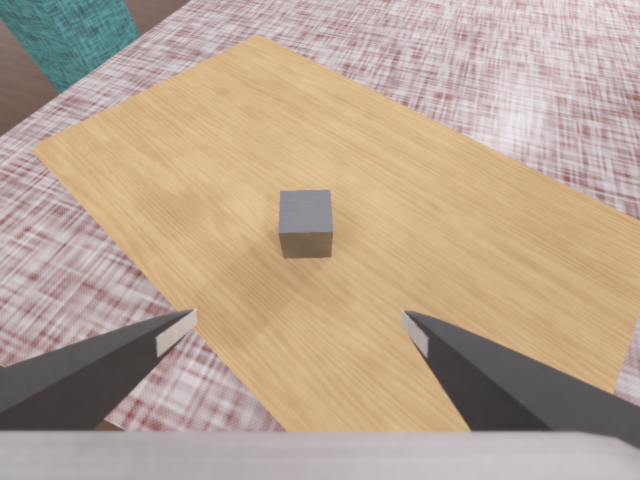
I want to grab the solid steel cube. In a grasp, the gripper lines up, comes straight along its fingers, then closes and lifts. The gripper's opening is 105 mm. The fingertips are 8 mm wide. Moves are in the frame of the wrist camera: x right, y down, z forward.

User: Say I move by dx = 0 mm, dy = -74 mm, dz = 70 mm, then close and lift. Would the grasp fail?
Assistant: No.
